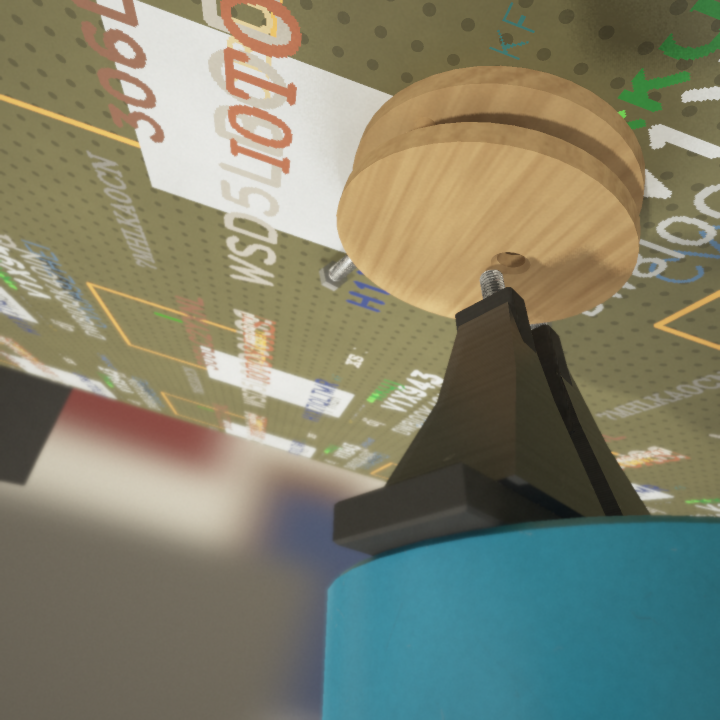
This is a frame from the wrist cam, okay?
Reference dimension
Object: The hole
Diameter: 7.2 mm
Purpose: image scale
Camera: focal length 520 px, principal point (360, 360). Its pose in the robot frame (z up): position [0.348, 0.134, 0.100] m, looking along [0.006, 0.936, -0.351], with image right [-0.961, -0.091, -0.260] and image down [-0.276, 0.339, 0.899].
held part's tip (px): (490, 276)
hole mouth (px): (510, 263)
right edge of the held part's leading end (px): (502, 276)
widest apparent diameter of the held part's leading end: 23 px
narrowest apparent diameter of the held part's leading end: 15 px
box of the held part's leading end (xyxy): [479, 268, 502, 284]
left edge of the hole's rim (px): (496, 261)
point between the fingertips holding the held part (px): (508, 324)
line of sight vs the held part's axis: 47 degrees
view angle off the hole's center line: 56 degrees
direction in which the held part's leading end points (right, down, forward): [0.01, -0.82, 0.58]
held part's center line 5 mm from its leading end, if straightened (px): (487, 293)
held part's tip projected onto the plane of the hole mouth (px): (492, 267)
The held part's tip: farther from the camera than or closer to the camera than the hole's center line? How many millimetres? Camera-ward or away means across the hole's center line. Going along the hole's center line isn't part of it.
farther, 2.9 mm
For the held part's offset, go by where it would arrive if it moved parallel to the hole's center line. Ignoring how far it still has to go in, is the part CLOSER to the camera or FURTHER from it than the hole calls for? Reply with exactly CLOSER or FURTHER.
FURTHER
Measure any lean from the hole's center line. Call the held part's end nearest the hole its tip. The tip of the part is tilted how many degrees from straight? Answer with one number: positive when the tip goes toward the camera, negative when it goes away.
-12°
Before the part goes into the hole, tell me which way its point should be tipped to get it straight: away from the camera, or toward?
Toward
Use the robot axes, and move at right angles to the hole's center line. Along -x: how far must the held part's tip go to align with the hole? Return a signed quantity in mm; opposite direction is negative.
3.3
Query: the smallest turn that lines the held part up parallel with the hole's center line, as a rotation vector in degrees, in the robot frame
[-15, 13, 0]
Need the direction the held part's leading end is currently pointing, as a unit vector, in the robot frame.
[0.22, 0.26, -0.94]
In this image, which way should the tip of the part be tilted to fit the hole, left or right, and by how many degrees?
Right, 16 degrees
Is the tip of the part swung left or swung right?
It's swung left.
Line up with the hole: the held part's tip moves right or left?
right
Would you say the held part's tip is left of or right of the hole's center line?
left
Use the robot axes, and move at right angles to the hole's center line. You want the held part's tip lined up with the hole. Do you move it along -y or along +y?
-y
